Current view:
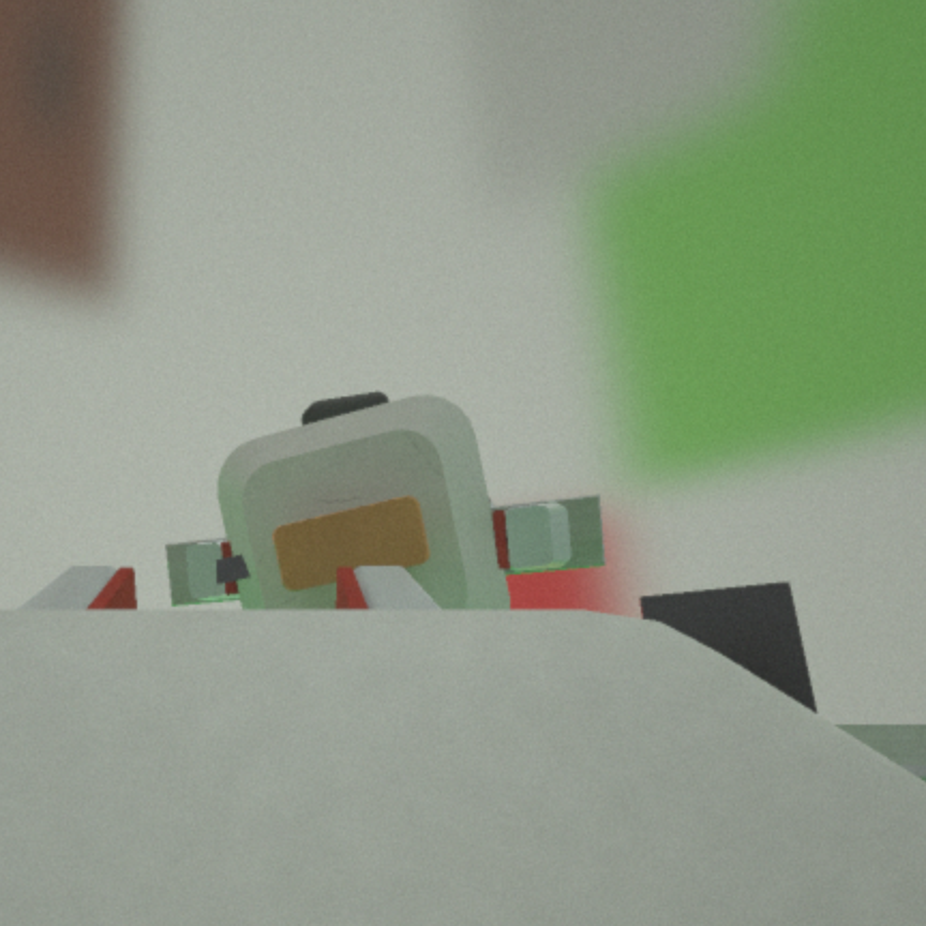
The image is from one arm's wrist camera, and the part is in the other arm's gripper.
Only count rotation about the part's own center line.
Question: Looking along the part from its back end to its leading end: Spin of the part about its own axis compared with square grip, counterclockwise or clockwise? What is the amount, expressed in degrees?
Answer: Clockwise, 6°
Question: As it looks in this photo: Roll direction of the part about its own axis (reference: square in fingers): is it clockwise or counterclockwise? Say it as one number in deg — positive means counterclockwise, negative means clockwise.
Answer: 6
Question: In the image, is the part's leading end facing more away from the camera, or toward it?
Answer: Toward
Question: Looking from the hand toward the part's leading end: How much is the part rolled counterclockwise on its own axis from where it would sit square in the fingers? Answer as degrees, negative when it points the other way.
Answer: -6
